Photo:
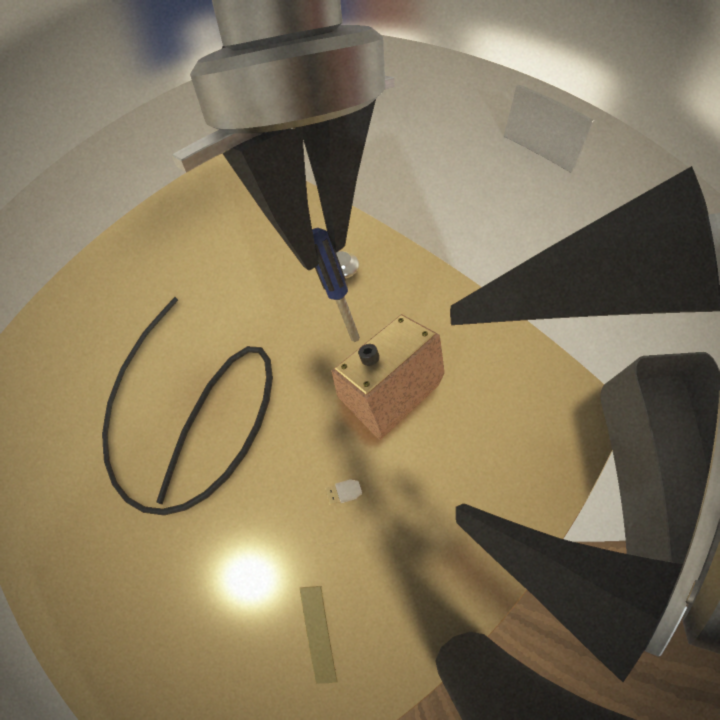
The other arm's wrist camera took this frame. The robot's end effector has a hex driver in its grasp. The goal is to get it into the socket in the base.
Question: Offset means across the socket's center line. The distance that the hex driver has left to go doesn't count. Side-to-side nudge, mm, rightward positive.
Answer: 5.0 mm
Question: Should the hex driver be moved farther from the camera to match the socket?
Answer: No
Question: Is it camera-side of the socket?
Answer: No.
